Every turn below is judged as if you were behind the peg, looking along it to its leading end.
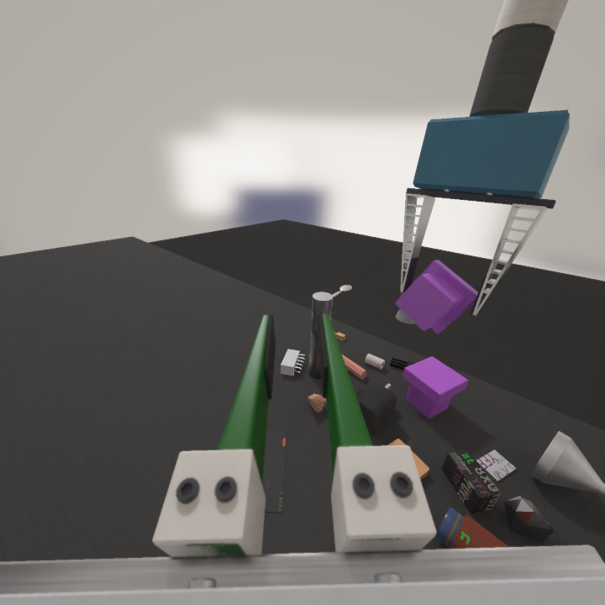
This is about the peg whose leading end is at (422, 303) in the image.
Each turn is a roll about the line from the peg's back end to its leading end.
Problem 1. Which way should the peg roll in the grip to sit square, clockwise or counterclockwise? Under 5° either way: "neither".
clockwise
